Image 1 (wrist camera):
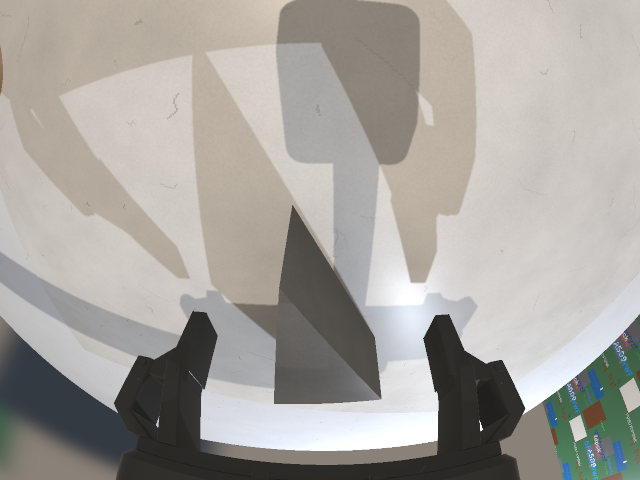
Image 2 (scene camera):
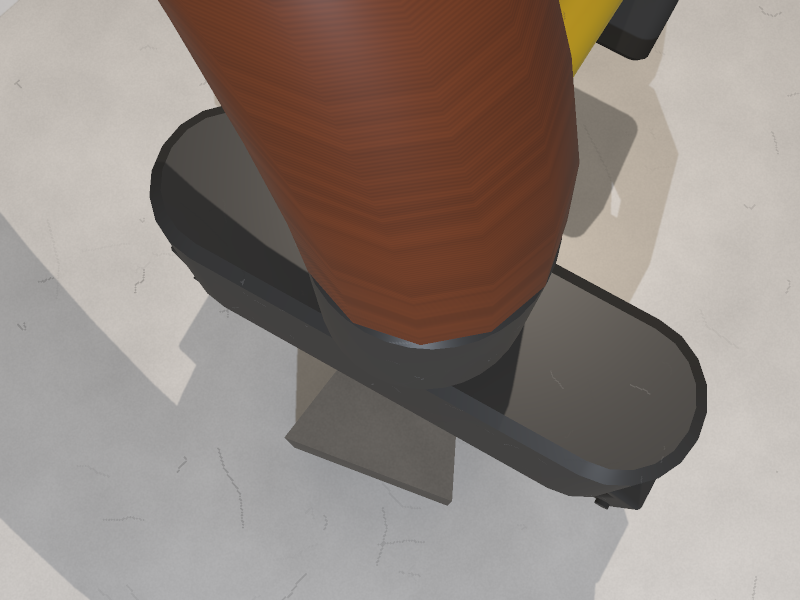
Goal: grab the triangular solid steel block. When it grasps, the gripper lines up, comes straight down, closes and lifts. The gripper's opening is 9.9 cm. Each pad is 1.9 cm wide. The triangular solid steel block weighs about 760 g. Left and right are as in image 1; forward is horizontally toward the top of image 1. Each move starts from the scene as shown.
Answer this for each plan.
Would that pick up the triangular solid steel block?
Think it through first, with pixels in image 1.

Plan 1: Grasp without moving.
Open fingertips: (212, 324) and (428, 327)
Their height above the table: 1.6 cm
Way in: clear.
The fingers overlap it by 2.2 cm from their tips.
Width at the pads: 3.8 cm
Once gripped, the pads press on it about 15° from head-on.
Weight: about 760 g
Center of mass: (318, 343), 0.7 cm horizontally from the middle of where it's gripped
The pads can hold that.
Answer: Yes

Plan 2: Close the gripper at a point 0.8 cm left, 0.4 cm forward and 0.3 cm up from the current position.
Open fingertips: (193, 324) and (416, 329)
Their height above the table: 1.9 cm
Way in: clear.
The fingers overlap it by 1.9 cm from their tips.
Width at the pads: 3.6 cm
Once gripped, the pads press on it about 15° from head-on.
Weight: about 760 g
Center of mass: (318, 343), 1.0 cm horizontally from the middle of where it's gripped
The pads can hold that.
Answer: Yes

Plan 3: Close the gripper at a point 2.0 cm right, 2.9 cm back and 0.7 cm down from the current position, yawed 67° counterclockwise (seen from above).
Open fingertips: (322, 380) and (414, 293)
Their height above the table: 0.9 cm
Way in: clear.
The fingers overlap it by 2.9 cm from their tips.
They meet a corner or a slope.
That's too steep for friction to hold.
Answer: No

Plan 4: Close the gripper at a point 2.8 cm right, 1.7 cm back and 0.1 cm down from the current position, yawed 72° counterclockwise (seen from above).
Open fingertips: (341, 382) and (435, 282)
Their height above the table: 1.5 cm
Way in: clear.
The fingers overlap it by 2.3 cm from their tips.
They meet a corner or a slope.
That's too steep for friction to hold.
Answer: No

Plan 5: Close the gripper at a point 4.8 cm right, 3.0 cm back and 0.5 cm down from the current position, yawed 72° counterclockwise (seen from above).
Open fingertips: (369, 383) and (465, 293)
Their height above the table: 1.2 cm
Way in: clear.
Between the pads: nothing. They close 0.6 cm to the side of it.
Answer: No
